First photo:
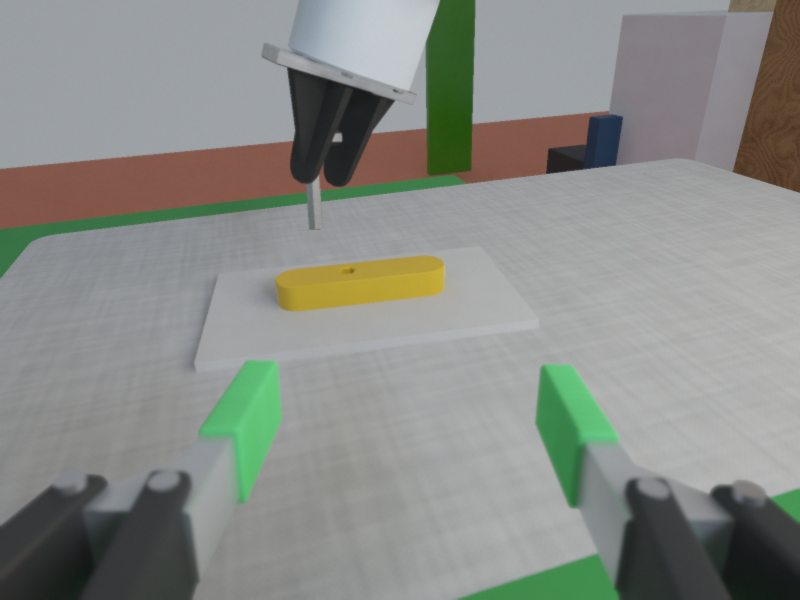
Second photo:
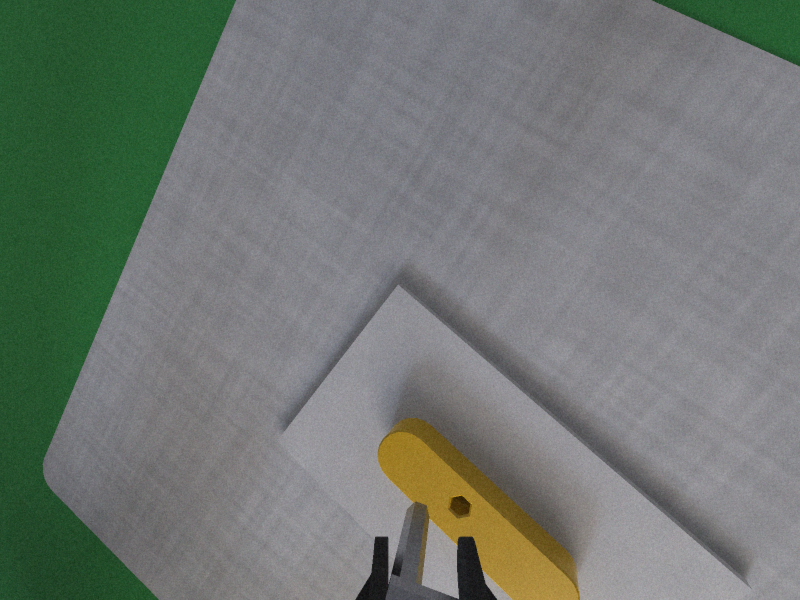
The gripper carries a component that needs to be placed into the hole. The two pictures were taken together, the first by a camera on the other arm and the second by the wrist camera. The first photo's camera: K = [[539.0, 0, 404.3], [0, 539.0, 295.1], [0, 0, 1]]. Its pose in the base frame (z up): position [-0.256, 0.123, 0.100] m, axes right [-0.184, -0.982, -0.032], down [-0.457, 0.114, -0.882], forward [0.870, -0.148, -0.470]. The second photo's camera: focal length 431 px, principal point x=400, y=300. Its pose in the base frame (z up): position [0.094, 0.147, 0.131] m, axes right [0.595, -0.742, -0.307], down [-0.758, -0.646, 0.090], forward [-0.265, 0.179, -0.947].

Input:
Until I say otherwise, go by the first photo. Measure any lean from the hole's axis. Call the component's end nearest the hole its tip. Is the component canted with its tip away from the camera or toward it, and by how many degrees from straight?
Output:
Tip toward the camera, 13.8°
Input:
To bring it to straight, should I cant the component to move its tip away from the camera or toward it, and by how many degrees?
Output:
Tip away from the camera, 13.8°
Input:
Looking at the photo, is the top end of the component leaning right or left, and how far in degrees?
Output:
Right, 2.6°
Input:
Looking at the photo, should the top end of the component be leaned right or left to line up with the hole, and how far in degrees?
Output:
Left, 2.6°
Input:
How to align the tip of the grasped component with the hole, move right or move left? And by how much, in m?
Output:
0.0137 m right
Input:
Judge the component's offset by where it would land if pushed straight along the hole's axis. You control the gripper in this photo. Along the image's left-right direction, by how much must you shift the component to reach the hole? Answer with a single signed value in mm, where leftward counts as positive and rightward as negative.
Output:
-13.7 mm
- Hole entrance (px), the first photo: x=346, y=270
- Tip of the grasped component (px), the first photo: x=315, y=229
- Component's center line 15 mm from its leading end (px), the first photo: x=314, y=199
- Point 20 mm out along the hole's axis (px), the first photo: x=343, y=235
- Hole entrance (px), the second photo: x=459, y=506
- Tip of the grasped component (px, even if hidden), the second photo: x=418, y=512
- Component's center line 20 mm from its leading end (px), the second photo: x=412, y=542
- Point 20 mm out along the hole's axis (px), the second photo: x=449, y=539
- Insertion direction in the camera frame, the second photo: [0.31, -0.09, 0.95]
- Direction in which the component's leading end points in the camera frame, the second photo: [0.12, 0.06, 0.99]
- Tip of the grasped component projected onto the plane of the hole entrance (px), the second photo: x=435, y=477
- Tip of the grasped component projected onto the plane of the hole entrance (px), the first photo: x=320, y=271
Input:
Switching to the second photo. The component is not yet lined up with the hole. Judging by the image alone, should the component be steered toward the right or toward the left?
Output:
Toward the right
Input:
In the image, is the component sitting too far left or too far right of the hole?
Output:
Left
